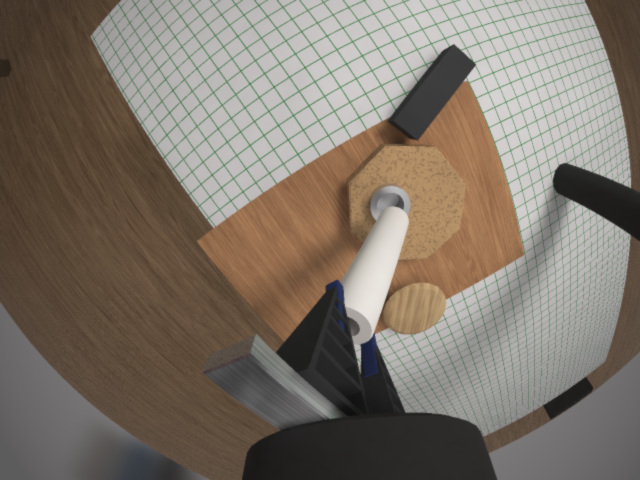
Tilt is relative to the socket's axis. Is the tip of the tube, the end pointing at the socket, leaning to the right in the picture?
Yes
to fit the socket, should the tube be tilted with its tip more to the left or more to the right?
left
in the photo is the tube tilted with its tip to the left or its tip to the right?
right
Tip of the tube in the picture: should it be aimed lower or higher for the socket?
lower
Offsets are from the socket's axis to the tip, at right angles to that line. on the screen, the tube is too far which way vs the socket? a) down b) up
a
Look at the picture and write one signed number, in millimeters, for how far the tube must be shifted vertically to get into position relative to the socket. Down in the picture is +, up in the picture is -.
-2.5 mm
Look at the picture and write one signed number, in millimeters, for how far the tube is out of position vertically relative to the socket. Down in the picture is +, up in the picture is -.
+2.5 mm
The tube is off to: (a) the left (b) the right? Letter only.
a
